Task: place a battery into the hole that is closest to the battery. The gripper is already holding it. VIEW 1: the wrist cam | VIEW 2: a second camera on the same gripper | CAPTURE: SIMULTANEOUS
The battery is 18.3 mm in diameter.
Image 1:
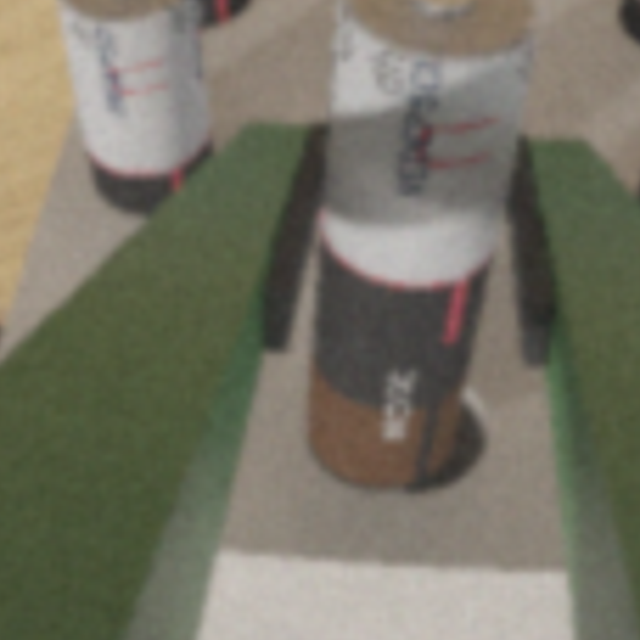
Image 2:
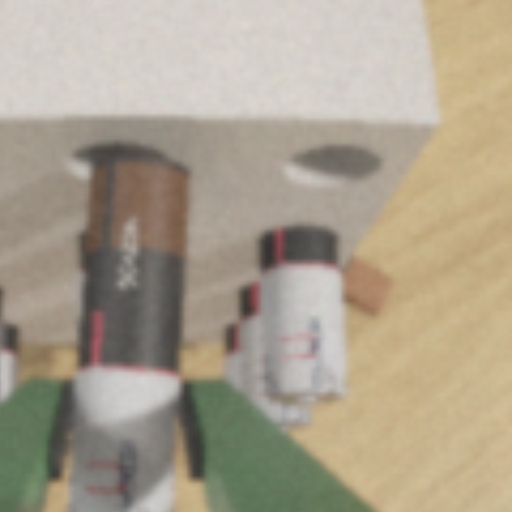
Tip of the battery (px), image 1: (378, 433)
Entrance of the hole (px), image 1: (414, 428)
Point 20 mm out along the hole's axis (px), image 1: (420, 341)
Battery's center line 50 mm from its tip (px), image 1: (423, 127)
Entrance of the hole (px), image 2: (117, 163)
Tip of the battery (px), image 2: (140, 169)
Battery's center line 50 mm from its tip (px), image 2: (123, 446)
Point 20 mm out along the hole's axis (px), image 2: (116, 266)
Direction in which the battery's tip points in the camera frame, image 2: [0.06, -0.99, 0.13]
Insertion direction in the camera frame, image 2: [0.00, -0.97, 0.24]
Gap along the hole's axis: 2.2 mm
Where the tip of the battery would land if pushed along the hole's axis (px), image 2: (140, 158)
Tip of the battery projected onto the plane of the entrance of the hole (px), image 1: (378, 441)
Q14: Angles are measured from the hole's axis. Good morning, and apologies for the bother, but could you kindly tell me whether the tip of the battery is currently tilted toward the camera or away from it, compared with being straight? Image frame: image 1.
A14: Toward
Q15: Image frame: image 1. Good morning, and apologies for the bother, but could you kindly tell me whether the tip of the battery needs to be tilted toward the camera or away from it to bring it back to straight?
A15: Away
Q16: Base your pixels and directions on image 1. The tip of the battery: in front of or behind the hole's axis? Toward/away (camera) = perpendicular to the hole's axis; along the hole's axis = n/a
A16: In front
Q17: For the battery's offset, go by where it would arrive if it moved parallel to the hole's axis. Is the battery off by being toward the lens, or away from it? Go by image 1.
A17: Toward the lens, 2.3 mm.
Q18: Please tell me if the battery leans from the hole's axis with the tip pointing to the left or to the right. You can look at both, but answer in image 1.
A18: Left
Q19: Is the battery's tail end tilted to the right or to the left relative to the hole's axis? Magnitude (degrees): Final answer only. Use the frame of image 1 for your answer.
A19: Right, 4°
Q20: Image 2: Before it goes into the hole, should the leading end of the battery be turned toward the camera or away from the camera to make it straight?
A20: away
